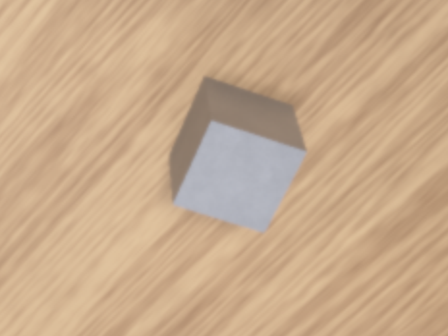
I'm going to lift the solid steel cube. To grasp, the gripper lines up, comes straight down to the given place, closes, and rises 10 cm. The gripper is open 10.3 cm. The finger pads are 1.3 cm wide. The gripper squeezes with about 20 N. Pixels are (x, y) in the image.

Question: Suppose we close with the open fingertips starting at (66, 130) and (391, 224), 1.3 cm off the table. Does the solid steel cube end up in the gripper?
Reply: Yes.
